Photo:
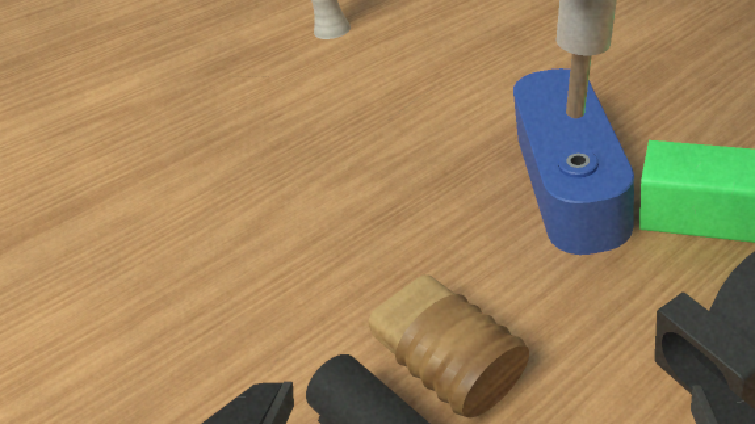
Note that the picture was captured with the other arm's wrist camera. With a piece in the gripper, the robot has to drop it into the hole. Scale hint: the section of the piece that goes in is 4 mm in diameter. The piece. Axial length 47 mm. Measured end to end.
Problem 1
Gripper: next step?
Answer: Tilt the piece's rear end 7° to the left, pivoting on its tip. Shift the piece 0.0396 m away from the viewer. Then guide it straight in.
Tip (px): (574, 114)
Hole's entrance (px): (578, 160)
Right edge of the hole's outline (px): (585, 160)
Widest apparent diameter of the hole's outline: 15 px
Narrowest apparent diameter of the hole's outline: 10 px
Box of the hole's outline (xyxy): [570, 155, 585, 165]
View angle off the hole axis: 51°
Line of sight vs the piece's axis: 55°
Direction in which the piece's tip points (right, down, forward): [-0.06, 0.79, 0.61]

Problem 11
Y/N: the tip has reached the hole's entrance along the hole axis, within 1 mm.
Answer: No
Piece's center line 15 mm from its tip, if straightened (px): (572, 54)
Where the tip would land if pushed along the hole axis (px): (581, 259)
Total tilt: 7°
